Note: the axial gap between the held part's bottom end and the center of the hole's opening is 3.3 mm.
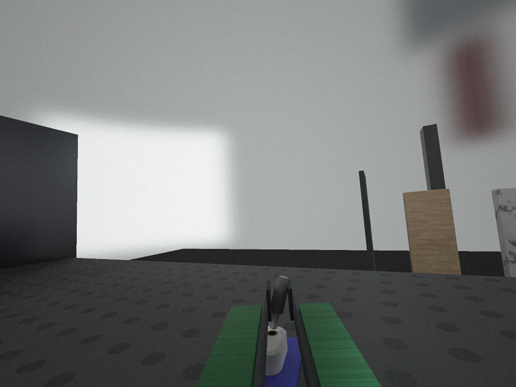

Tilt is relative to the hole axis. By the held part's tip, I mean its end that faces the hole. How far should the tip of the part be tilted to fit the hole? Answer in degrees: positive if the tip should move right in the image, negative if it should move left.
+16°
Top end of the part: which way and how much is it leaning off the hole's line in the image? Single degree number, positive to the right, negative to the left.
16°
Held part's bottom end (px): (272, 327)
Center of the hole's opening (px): (272, 333)
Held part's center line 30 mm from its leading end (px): (282, 282)
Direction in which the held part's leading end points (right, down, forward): [-0.22, 0.97, -0.09]
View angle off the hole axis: 65°
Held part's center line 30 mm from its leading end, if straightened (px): (269, 281)
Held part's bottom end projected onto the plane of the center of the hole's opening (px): (273, 333)
